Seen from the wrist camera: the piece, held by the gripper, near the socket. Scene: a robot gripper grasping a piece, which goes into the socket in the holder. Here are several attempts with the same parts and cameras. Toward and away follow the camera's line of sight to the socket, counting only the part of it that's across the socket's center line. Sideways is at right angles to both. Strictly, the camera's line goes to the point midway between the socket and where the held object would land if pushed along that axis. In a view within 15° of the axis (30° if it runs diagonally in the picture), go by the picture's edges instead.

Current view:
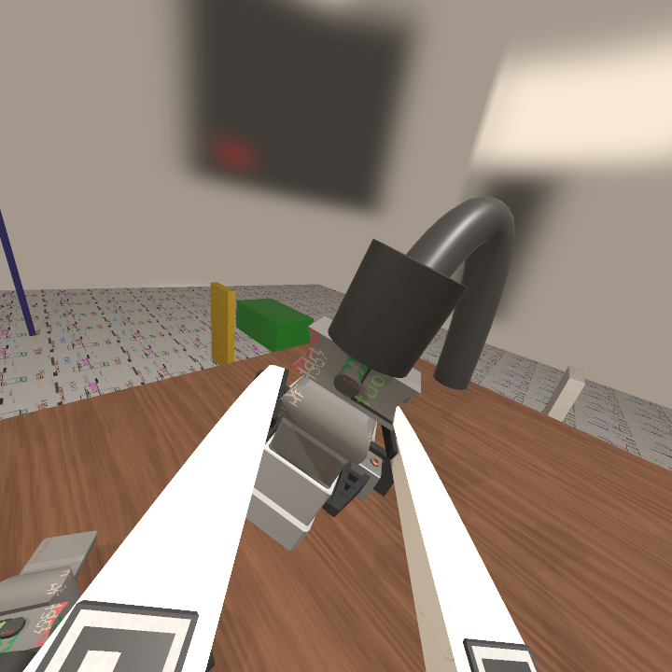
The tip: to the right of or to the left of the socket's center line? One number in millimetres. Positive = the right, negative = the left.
0
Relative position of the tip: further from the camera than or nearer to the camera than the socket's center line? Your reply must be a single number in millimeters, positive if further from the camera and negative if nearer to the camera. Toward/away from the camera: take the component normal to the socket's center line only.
0
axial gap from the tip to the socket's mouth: 1 mm

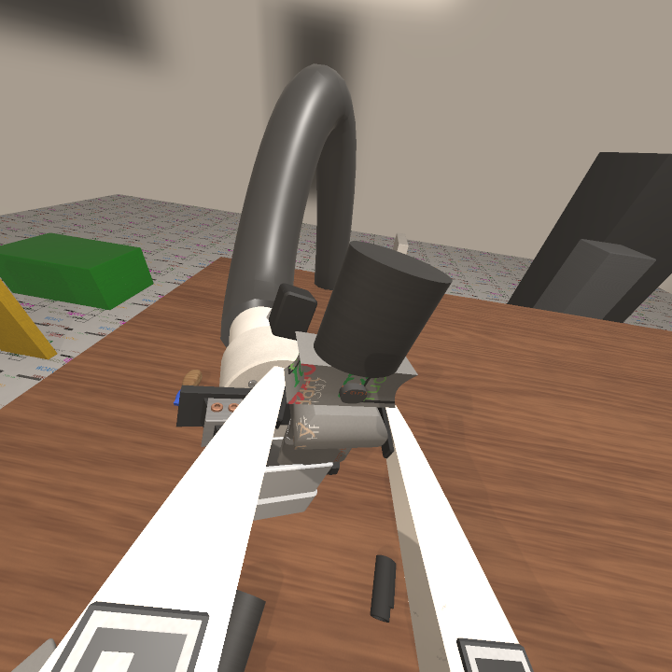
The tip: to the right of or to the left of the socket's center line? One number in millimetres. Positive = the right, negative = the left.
6
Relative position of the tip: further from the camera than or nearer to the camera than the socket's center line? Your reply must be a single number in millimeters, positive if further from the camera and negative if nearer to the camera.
3
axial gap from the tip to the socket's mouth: 2 mm

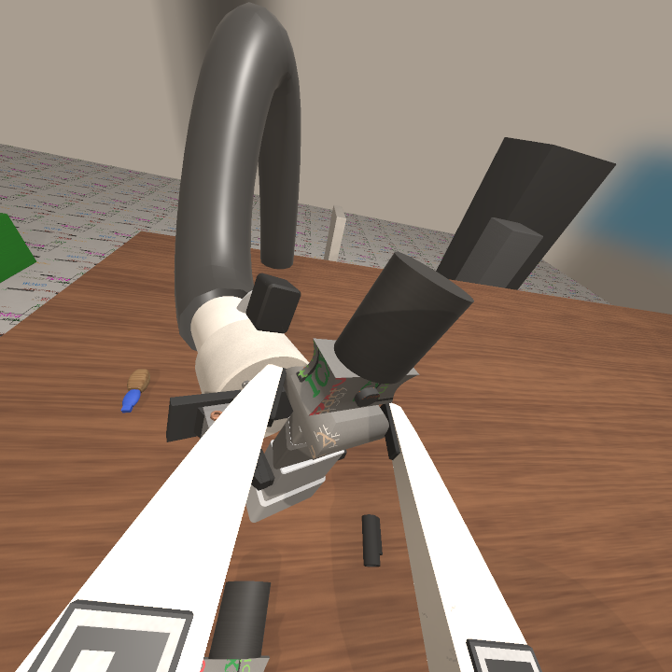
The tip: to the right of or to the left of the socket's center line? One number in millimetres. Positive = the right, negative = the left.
-3
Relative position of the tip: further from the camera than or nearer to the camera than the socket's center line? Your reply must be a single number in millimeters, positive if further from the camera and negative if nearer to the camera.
-5
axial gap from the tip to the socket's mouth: 1 mm

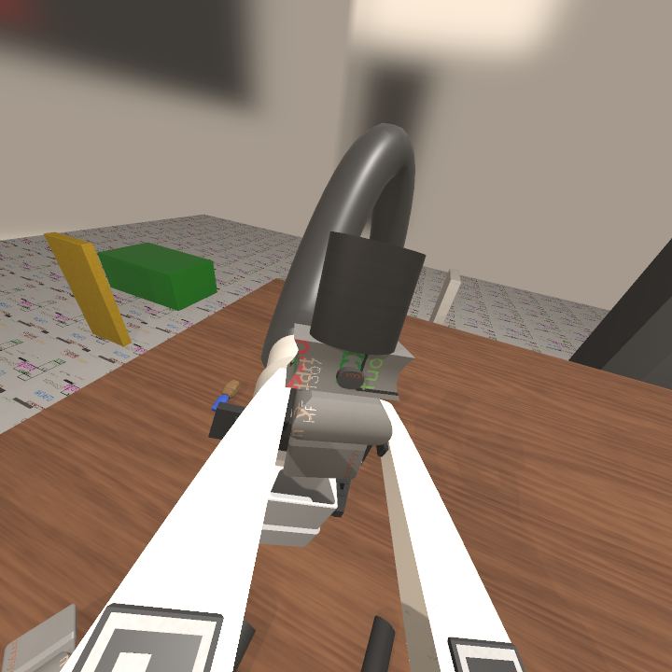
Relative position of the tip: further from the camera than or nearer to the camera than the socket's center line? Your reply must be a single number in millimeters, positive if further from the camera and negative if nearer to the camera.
-2
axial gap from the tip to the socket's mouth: 23 mm

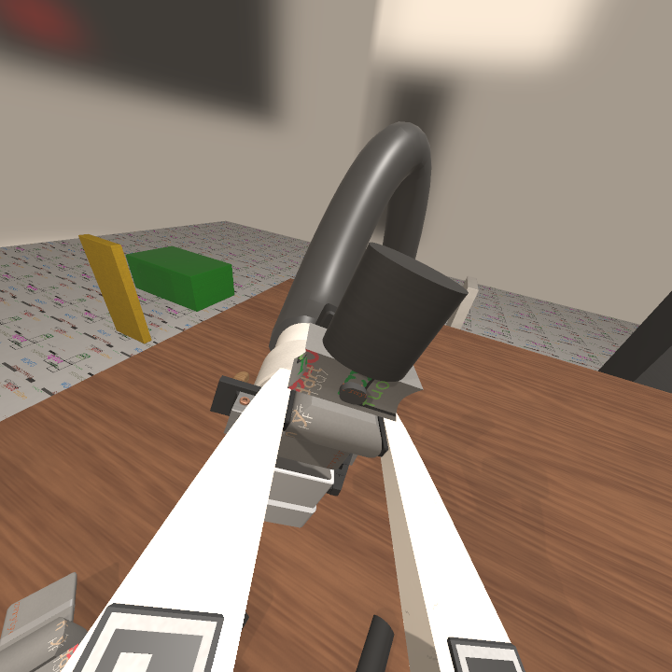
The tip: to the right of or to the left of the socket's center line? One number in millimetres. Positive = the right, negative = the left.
0
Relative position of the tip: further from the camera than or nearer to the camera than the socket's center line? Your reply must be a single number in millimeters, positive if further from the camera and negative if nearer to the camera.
0
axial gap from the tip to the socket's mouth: 7 mm

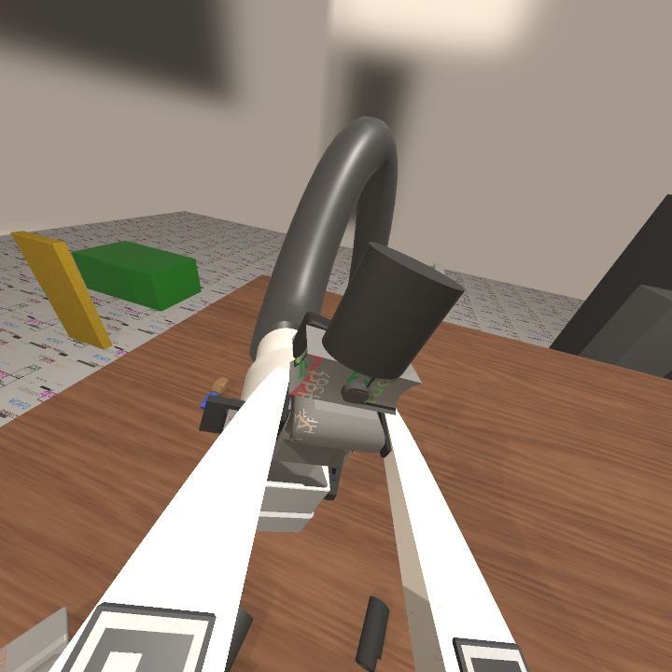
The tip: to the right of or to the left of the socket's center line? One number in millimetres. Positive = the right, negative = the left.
-2
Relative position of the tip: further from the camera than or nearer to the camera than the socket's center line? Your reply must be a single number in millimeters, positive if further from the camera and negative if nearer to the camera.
-2
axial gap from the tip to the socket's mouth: 18 mm

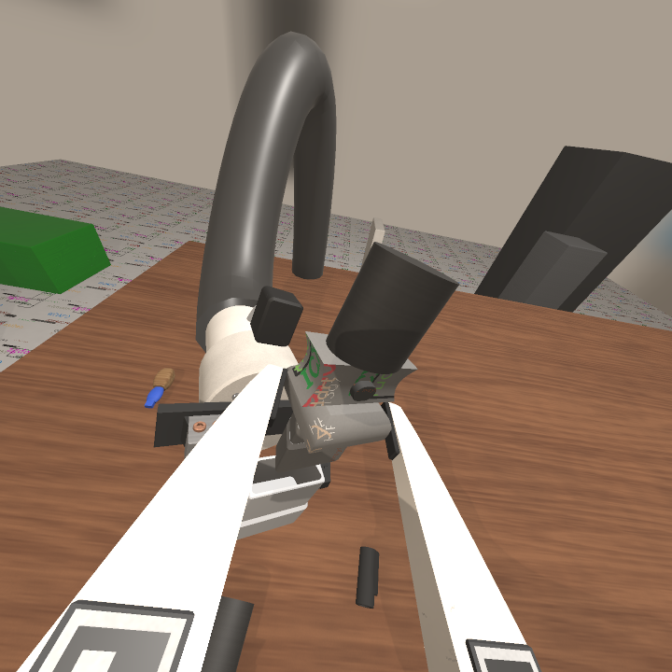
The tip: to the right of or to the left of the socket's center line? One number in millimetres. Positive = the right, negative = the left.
3
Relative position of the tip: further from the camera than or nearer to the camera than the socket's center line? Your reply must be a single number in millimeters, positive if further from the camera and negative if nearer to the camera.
6
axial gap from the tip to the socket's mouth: 9 mm

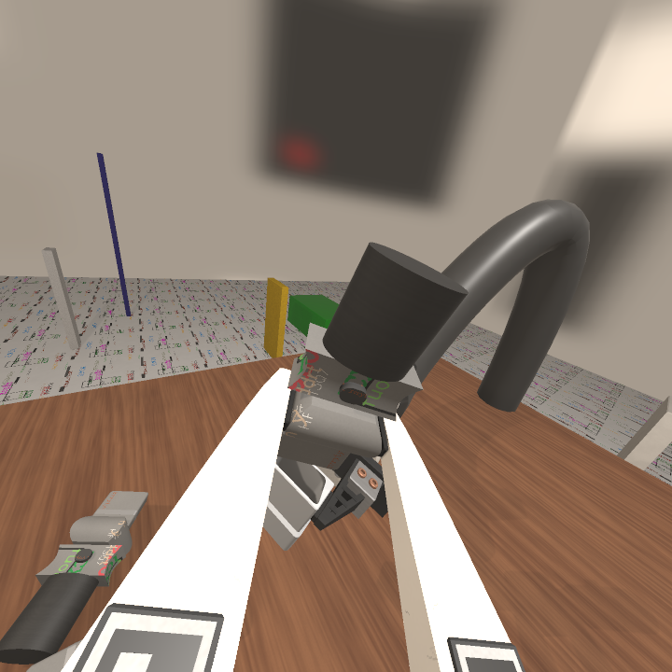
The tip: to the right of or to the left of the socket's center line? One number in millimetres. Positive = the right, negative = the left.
-2
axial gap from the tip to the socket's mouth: 15 mm
